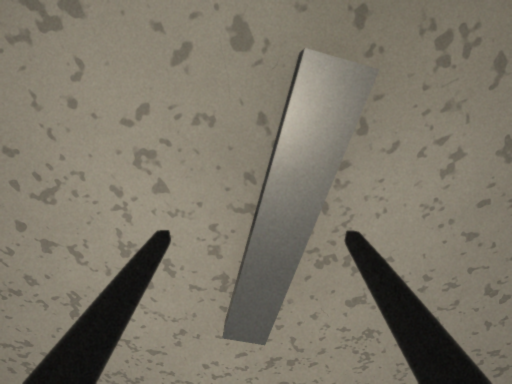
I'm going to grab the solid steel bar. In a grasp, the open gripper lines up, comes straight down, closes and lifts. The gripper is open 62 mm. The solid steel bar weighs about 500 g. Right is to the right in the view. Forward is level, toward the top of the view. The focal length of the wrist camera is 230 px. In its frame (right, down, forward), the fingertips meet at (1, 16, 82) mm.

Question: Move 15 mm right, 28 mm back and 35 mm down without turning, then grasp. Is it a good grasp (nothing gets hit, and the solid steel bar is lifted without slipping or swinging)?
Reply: Yes

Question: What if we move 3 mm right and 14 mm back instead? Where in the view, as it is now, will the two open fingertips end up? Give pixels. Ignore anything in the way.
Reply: (184, 265) and (348, 265)

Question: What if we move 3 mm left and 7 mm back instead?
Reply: (164, 251) and (333, 251)

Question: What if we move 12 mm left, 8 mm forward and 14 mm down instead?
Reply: (148, 198) and (305, 198)

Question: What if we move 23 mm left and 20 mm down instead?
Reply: (134, 207) and (276, 208)

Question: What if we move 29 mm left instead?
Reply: (89, 235) and (263, 235)
